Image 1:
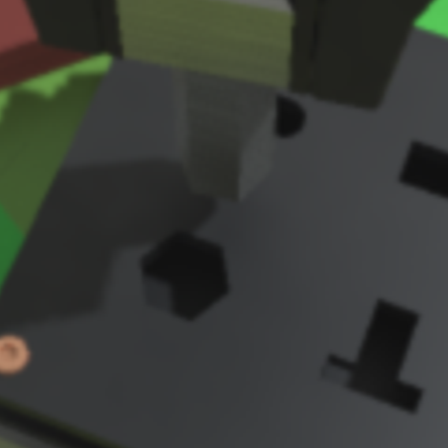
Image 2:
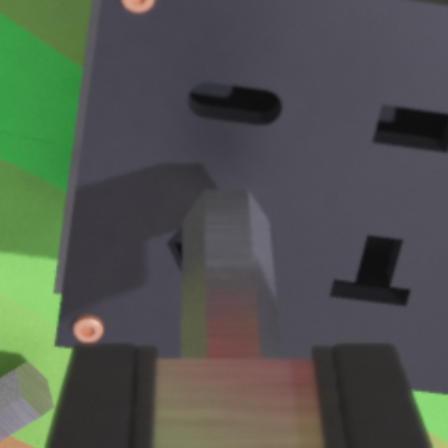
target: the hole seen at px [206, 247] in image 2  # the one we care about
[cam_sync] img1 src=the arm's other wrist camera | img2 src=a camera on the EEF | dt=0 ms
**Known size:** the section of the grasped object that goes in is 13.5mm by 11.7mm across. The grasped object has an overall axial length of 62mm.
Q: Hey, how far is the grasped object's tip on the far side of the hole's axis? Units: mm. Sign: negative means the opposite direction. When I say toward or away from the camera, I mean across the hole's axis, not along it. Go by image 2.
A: -13.4
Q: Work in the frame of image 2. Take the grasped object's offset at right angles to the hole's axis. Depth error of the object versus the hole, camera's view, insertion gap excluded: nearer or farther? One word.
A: nearer
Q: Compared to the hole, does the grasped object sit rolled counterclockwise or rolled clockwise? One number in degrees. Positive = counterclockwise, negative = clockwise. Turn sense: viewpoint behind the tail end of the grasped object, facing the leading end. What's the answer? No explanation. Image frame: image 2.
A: 9
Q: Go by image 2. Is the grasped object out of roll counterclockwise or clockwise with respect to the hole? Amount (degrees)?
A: counterclockwise, 9 degrees
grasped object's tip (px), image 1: (224, 159)
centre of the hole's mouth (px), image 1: (184, 275)
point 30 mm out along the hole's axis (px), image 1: (178, 189)
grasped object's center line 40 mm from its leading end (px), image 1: (223, 16)
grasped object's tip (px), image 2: (225, 221)
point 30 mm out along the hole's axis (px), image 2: (208, 366)
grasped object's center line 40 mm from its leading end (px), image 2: (233, 399)
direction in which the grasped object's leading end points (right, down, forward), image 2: [0.00, -0.45, 0.89]
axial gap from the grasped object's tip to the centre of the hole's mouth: 11.8 mm
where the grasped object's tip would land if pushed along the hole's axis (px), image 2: (224, 180)
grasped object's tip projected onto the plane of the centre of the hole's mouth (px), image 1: (224, 193)
